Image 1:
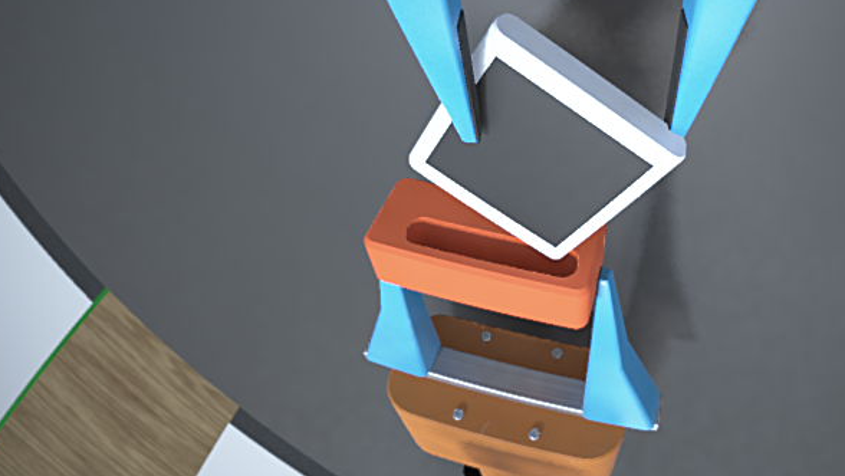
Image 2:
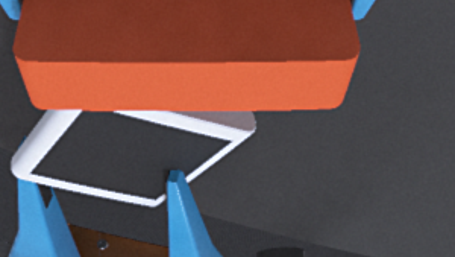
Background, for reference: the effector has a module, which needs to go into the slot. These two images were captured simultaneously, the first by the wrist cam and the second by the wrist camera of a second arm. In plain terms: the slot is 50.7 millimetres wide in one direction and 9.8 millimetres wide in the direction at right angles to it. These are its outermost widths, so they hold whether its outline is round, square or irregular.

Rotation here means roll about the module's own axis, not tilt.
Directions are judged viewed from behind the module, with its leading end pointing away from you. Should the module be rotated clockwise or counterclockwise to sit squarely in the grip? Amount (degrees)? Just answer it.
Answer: 19 degrees counterclockwise
